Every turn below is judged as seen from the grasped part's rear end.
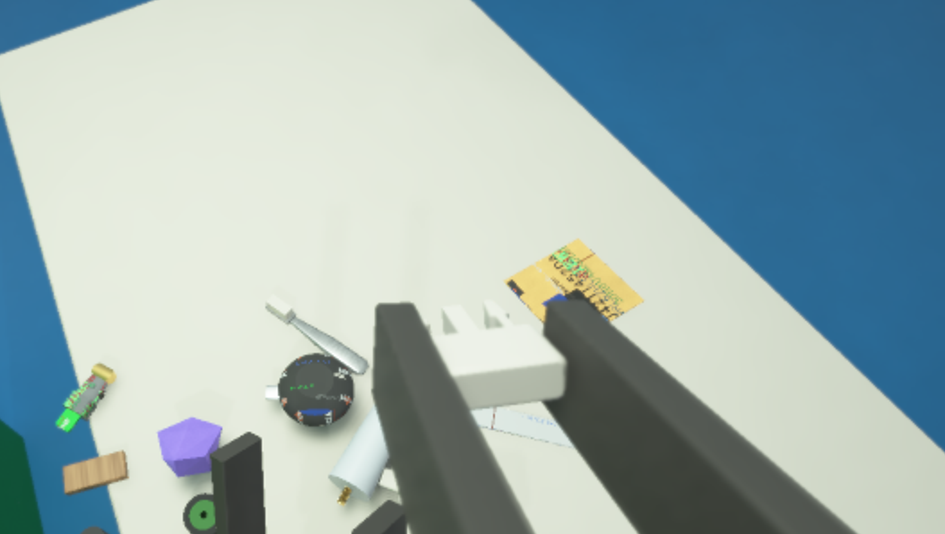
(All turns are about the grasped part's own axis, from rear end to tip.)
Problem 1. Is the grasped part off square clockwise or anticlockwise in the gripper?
anticlockwise

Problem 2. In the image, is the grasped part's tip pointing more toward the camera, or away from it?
away

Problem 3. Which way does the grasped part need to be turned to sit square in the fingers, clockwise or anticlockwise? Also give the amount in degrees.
8° clockwise
